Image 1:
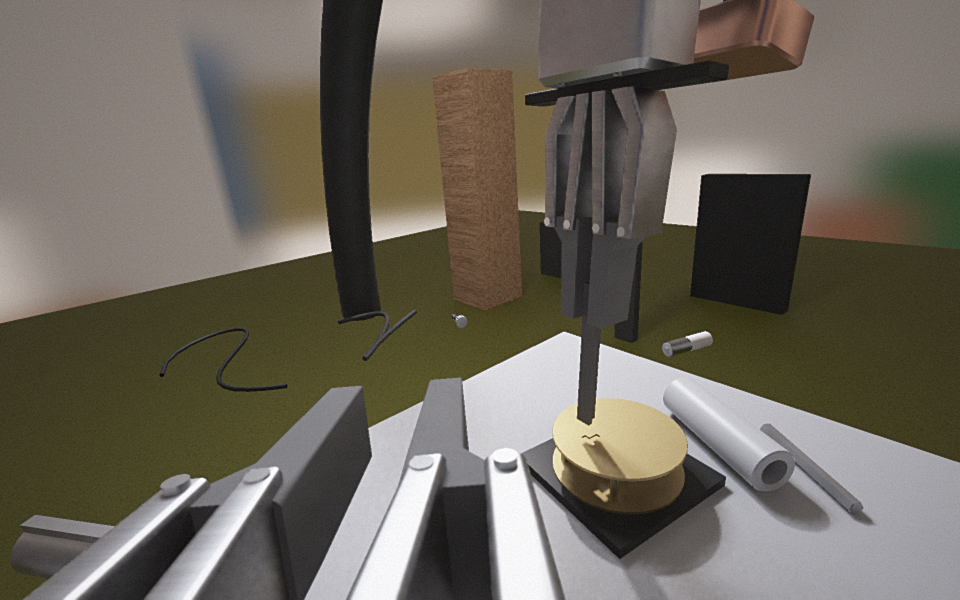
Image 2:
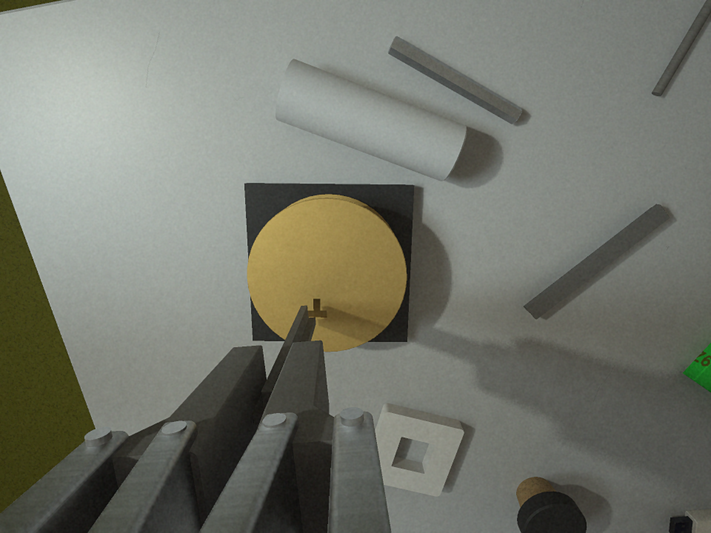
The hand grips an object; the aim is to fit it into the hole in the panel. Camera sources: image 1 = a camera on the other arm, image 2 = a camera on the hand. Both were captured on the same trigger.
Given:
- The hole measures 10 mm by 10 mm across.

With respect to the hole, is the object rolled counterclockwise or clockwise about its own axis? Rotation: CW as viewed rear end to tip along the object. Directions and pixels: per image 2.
Counterclockwise
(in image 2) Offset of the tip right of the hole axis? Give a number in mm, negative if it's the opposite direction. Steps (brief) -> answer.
Tip at x=305, y=314, hole at x=316, y=308
Gap along the axis ≈ 10.4 mm
Pushed straight in, it lands at x=307, y=307
Its miss has a component of 9.1 px left
Scale that way ≈ 1.97 px/mm
Offset = 9.1 / 1.97 = 4.6 mm
Final answer: -4.6
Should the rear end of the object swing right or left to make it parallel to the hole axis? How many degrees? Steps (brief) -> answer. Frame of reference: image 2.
Tip at x=305, y=314
30 mm back along its center line: x=296, y=336
If it were straight, that would be at x=297, y=340
The difference has a component of 1.6 px left
At about 2.42 px/mm, that's 1.6 / 2.42 = 0.7 mm
Its rear end leans asin(0.7 / 30) = 1° that way, so its tip points right
Final answer: 1° right
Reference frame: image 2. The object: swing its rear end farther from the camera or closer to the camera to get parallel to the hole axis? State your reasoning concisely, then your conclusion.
If it were straight, the object would be seen about 22° from end-on
It's seen about 18° from end-on
Its rear end leans 22 - 18 = 4° closer to the camera, so its tip points farther from the camera
Final answer: Farther
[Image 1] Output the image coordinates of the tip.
x=587, y=419
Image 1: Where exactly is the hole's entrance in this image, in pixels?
x=592, y=438
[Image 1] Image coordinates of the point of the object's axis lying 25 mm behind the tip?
x=590, y=383
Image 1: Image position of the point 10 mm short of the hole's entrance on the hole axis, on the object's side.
x=592, y=424
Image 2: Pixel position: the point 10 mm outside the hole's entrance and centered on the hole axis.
x=315, y=315
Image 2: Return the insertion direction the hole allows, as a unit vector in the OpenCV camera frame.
[-0.01, -0.25, 0.97]
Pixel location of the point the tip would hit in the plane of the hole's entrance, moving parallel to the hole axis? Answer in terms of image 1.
x=587, y=434
